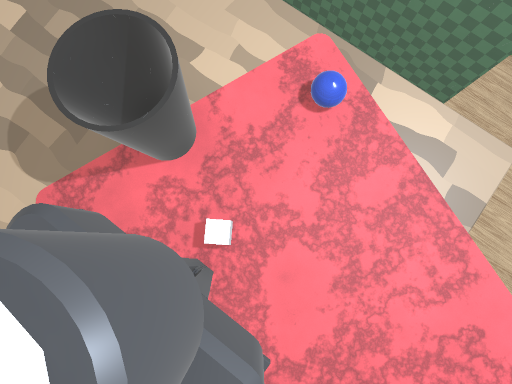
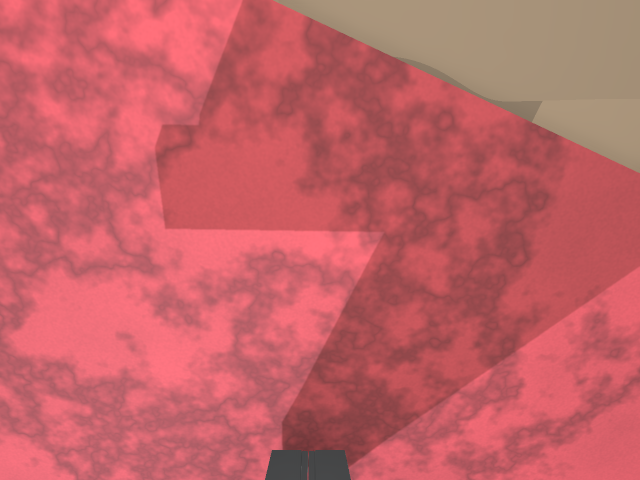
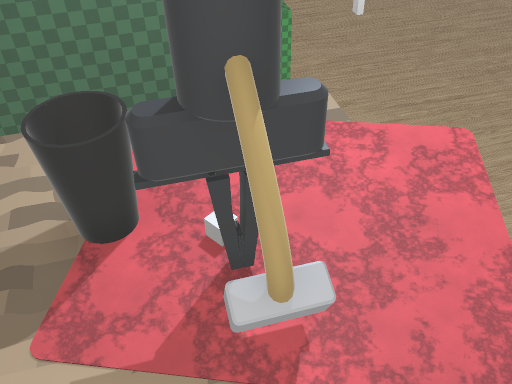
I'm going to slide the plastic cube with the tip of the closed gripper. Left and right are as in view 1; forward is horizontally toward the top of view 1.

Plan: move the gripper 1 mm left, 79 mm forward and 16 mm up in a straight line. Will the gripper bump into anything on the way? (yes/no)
yes
